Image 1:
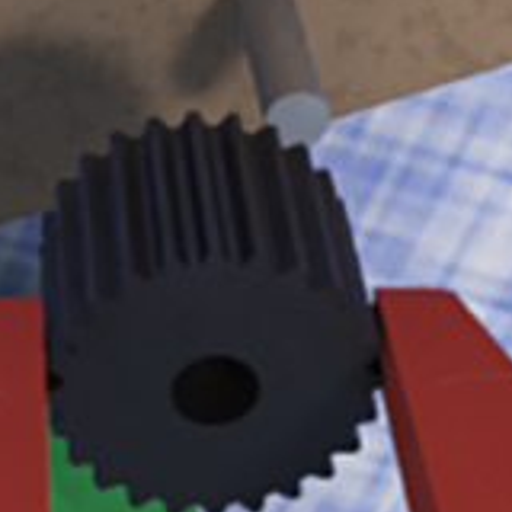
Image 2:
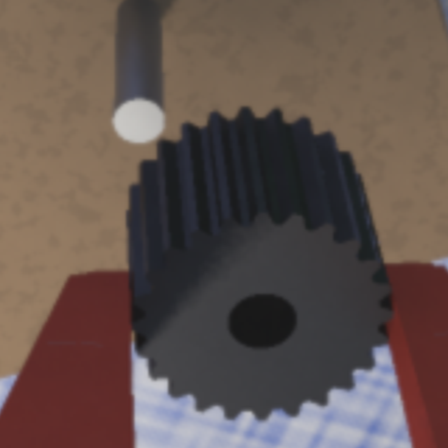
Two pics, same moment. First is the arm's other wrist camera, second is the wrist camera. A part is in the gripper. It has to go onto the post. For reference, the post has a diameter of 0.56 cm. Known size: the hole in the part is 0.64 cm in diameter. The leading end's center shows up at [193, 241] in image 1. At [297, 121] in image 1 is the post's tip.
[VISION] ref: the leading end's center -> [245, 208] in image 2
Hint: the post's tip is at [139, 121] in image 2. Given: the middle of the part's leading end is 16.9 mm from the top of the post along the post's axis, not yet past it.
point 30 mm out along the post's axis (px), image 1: [360, 340]
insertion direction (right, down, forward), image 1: [-0.06, -0.50, 0.87]
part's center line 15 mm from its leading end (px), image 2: [259, 300]
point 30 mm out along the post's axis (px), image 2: [139, 288]
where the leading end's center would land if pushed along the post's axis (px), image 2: [236, 120]
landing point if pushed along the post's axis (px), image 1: [171, 126]
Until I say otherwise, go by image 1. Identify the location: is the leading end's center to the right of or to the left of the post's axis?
left
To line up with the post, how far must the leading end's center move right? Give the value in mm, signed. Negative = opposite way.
10.5
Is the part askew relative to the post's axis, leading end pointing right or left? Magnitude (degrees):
right, 1°
